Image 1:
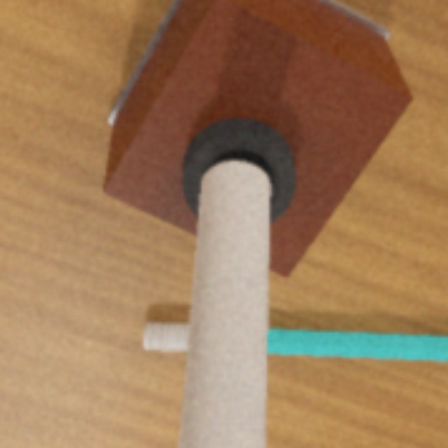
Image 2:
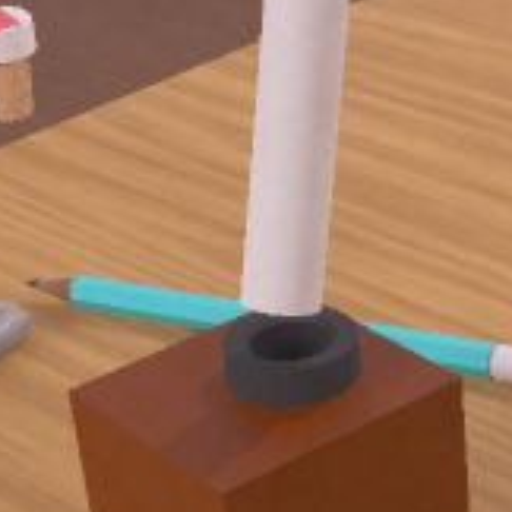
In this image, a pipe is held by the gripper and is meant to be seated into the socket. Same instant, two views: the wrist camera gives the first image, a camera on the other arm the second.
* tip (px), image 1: (235, 186)
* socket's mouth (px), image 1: (239, 183)
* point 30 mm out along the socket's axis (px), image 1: (246, 267)
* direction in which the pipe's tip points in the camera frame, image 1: [0.05, -0.69, 0.72]
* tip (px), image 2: (281, 304)
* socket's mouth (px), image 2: (289, 336)
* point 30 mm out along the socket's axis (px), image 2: (271, 169)
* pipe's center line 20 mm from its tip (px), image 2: (291, 182)
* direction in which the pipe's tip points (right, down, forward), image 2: [-0.11, 0.93, 0.35]
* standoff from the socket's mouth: 8.2 mm
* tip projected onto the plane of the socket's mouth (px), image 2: (286, 349)
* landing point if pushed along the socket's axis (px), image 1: (234, 165)

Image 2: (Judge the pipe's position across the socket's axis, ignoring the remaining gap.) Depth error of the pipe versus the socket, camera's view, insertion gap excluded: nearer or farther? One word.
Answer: nearer

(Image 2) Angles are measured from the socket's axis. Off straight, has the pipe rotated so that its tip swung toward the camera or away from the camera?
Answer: Toward the camera

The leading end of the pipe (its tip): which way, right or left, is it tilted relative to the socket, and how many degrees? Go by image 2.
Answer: Left, 11°
